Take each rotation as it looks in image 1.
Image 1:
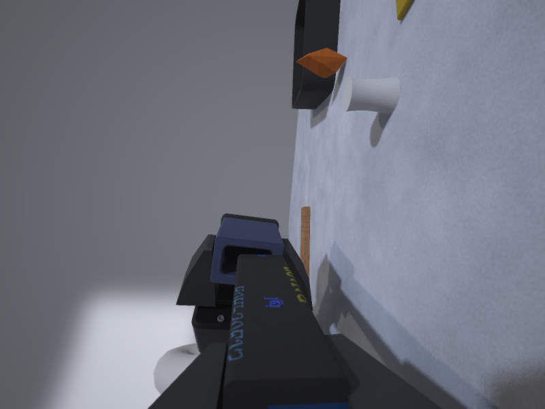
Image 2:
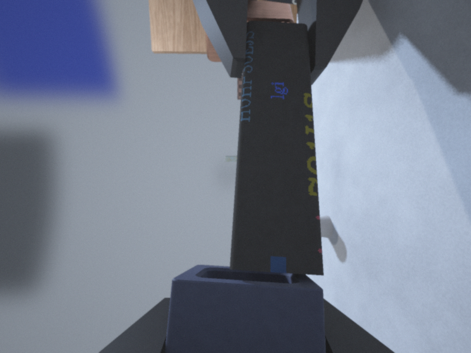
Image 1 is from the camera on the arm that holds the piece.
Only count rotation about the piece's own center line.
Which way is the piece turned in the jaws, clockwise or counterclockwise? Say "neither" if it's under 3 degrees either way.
clockwise

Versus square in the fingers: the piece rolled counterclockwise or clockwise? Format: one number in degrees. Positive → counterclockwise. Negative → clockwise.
-5

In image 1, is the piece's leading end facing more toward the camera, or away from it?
away
